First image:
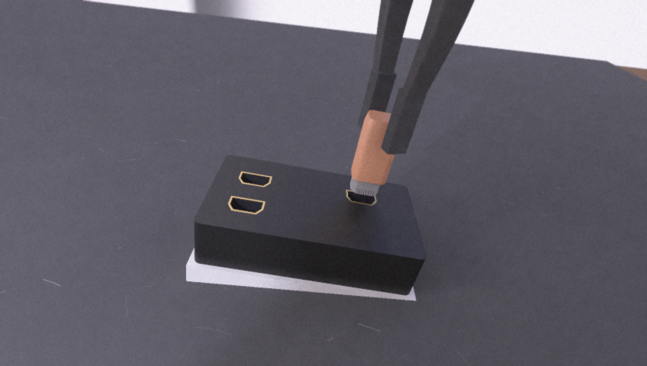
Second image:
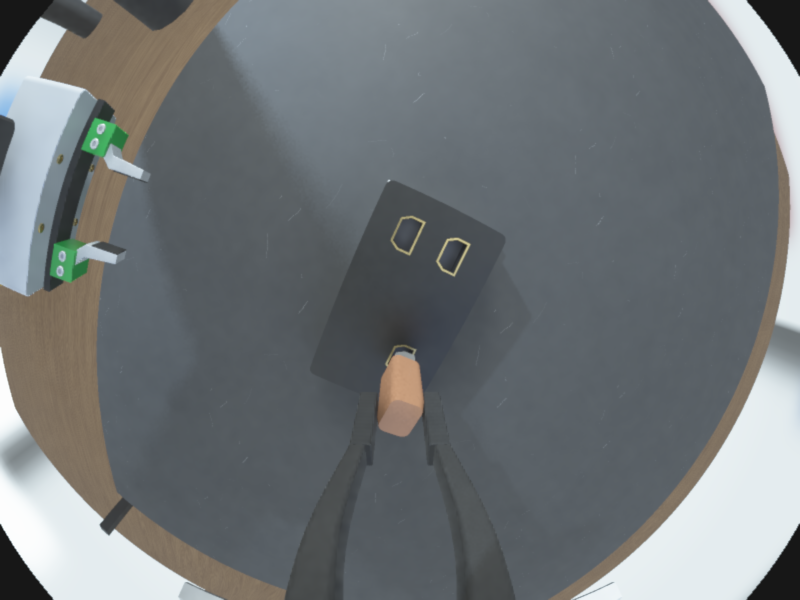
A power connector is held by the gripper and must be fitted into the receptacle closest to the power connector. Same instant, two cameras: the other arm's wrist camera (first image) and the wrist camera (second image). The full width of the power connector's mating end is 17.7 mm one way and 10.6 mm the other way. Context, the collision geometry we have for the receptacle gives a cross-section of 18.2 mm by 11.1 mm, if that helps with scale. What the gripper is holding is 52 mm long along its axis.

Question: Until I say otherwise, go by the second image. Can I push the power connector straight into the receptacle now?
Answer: Yes. It's lined up and straight, so push it straight in.
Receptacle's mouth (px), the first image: (361, 197)
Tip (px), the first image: (363, 190)
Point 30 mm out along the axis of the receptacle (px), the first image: (373, 158)
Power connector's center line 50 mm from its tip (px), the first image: (384, 119)
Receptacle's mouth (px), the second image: (399, 359)
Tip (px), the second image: (400, 364)
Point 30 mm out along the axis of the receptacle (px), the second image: (399, 385)
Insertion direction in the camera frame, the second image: [0.00, -0.27, 0.96]
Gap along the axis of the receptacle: 6 mm
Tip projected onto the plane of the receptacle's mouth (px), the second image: (400, 359)
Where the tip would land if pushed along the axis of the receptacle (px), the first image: (361, 197)
